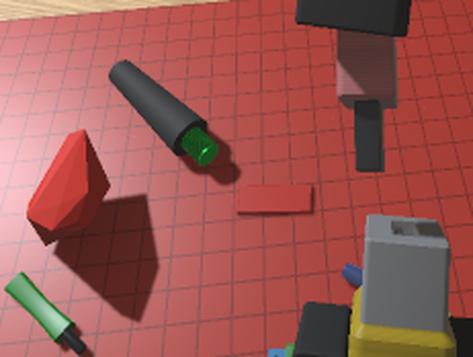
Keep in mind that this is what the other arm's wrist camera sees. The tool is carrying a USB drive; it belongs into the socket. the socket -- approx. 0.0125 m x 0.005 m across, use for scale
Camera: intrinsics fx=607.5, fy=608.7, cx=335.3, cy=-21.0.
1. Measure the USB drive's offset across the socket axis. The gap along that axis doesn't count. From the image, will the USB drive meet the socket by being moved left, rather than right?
No
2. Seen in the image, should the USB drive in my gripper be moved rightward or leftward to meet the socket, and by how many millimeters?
Rightward, 6.7 mm
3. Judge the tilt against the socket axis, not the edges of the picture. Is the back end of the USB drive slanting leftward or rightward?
It slants leftward.
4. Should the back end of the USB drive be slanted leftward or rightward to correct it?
It should be slanted rightward.
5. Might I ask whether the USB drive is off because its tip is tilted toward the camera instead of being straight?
Yes
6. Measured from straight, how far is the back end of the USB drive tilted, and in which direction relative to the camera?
8°, away from the camera
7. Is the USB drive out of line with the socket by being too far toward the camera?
Yes
